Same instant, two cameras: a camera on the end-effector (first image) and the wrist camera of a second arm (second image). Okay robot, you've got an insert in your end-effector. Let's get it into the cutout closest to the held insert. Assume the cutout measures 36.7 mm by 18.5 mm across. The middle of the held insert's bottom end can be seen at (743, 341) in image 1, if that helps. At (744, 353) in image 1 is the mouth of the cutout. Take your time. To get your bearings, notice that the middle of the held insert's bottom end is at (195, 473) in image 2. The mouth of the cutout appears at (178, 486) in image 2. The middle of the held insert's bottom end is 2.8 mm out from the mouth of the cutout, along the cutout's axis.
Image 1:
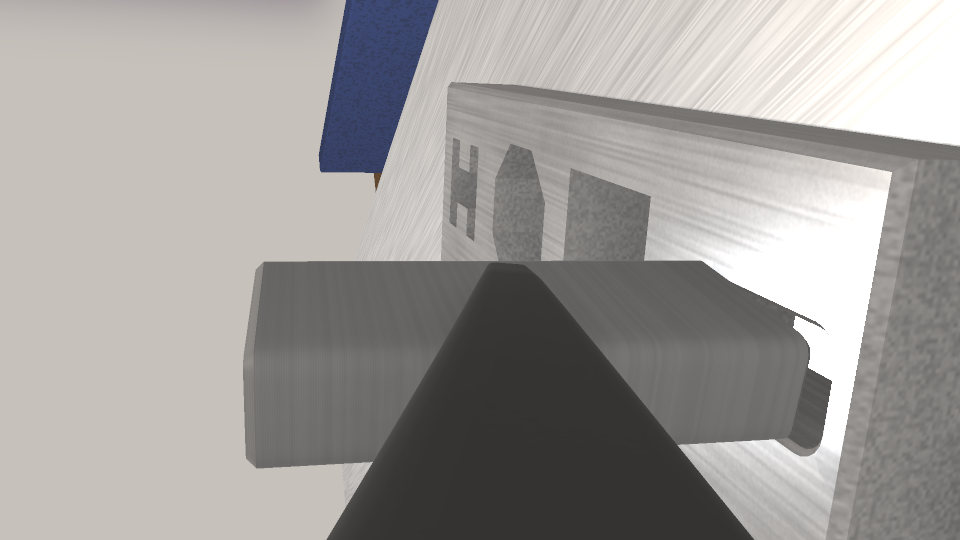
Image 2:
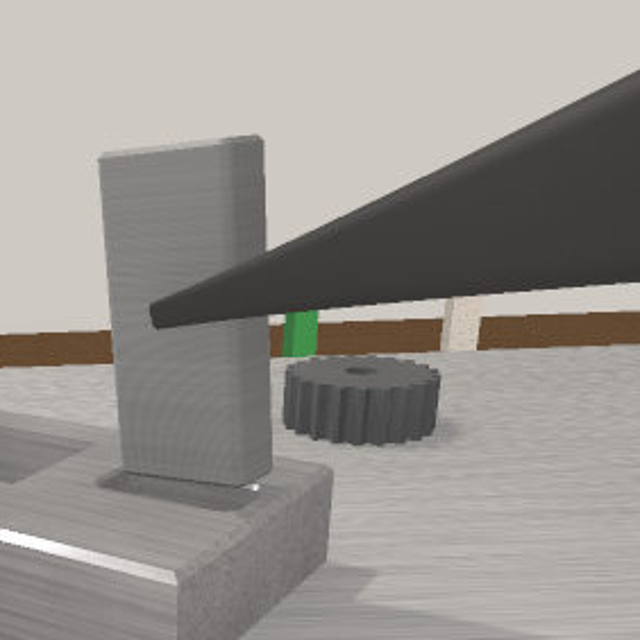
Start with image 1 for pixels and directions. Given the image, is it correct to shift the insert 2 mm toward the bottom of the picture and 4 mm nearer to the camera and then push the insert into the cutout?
No. That move goes the wrong way. Swing the insert's rear end 2.1° toward the bottom of the picture and 4.6° nearer to the camera, pivoting on its tip. Roll it 5.2° anticlockwise, as seen from its rear end. Move the insert 2 mm toward the bottom of the picture and 4 mm further from the camera. Then guide it straight in.

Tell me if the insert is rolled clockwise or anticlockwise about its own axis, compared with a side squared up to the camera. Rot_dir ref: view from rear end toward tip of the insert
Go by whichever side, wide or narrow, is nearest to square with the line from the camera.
clockwise
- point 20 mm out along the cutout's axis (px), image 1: (632, 361)
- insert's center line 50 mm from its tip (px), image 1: (423, 349)
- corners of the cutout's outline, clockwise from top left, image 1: (689, 268), (834, 337), (813, 459), (678, 365)
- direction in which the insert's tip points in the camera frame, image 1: [0.98, 0.00, 0.22]
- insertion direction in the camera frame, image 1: [0.95, -0.03, 0.30]
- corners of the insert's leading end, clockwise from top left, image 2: (124, 473), (157, 459), (270, 472), (239, 489)
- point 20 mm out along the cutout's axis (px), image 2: (179, 404)
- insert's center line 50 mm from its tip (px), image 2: (184, 256)
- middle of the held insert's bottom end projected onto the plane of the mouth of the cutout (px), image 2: (195, 484)
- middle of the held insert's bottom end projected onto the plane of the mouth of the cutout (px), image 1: (758, 340)
